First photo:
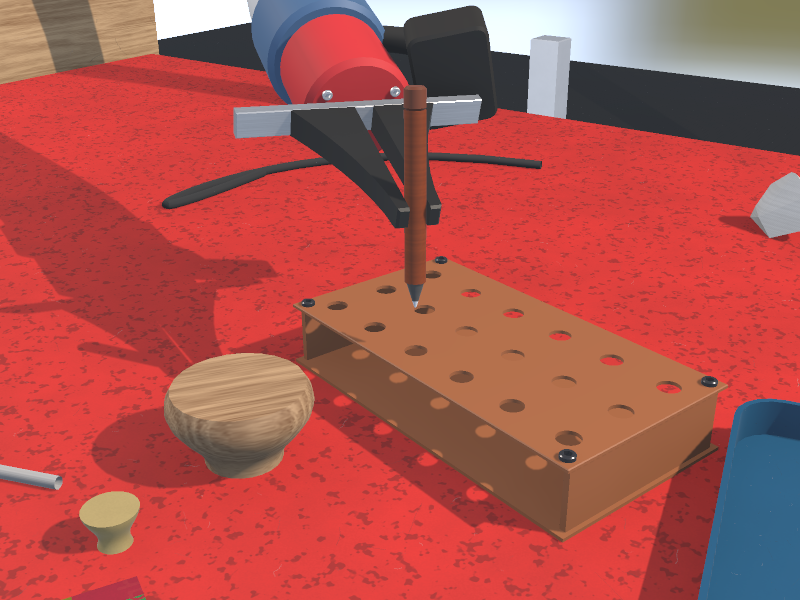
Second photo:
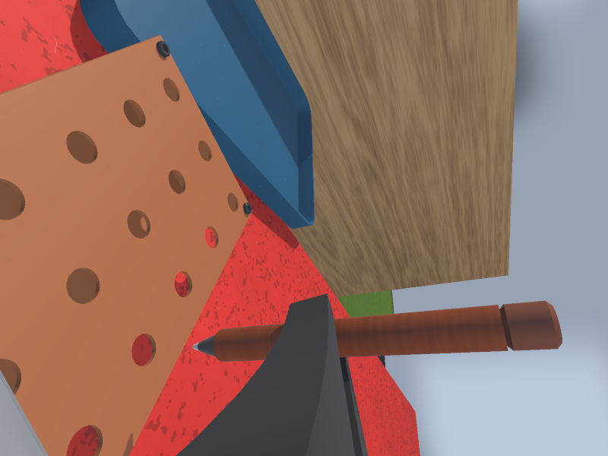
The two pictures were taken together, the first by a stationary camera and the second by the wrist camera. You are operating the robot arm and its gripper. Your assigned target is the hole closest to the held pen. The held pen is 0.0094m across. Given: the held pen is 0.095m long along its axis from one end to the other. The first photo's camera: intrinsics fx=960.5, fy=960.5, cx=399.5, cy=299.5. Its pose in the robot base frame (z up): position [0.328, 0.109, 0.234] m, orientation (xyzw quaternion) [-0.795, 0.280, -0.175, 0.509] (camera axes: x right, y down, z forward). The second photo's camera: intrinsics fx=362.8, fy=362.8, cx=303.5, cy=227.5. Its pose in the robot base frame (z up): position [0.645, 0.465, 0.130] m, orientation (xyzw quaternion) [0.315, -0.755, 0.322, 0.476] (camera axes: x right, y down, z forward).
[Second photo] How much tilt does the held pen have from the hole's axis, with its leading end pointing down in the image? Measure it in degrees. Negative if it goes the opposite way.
-1
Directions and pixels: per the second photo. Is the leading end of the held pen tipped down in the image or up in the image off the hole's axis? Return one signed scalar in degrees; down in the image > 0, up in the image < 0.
-1
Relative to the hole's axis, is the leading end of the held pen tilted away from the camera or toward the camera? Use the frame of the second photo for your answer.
away
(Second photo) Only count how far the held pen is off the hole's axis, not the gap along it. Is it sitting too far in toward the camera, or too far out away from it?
Too far in toward the camera
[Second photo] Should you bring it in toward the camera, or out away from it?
Out away from it
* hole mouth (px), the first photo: (415, 350)
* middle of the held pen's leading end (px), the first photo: (415, 307)
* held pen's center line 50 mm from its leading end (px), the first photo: (415, 195)
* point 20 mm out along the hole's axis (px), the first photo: (415, 310)
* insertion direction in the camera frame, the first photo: [0.01, 0.91, 0.42]
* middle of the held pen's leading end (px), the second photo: (193, 346)
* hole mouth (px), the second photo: (144, 349)
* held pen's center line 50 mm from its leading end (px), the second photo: (343, 337)
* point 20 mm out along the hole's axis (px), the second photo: (193, 345)
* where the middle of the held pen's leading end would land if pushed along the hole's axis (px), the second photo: (141, 351)
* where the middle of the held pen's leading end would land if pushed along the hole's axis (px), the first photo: (415, 349)
